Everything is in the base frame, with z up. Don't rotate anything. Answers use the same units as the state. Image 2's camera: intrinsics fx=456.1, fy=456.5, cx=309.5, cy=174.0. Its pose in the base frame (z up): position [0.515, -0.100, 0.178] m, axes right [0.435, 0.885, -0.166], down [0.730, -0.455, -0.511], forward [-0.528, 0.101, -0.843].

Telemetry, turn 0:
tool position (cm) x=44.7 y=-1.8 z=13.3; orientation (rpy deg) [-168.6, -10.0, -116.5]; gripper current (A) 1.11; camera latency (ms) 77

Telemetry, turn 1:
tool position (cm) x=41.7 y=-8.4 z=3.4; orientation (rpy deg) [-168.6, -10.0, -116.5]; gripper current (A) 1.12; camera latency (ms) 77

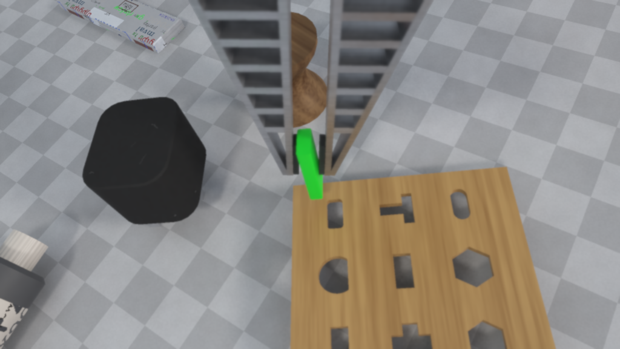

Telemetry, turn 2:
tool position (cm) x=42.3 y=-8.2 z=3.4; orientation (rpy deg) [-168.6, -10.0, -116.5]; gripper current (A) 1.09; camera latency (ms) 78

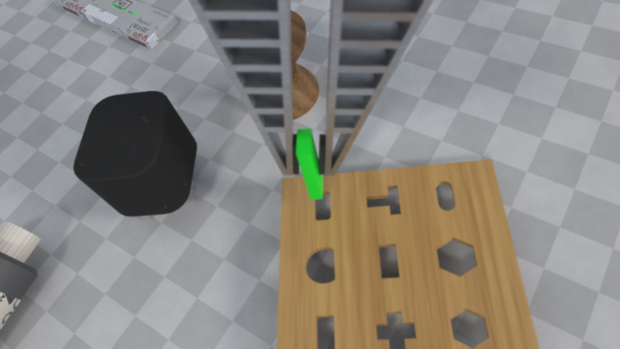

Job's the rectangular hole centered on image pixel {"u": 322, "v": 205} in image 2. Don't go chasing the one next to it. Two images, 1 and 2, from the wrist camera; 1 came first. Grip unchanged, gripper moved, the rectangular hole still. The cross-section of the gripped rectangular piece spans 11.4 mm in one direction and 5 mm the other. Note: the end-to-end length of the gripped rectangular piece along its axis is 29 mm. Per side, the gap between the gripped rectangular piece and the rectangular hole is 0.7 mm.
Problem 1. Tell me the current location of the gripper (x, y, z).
x=42.3 y=-8.2 z=3.4
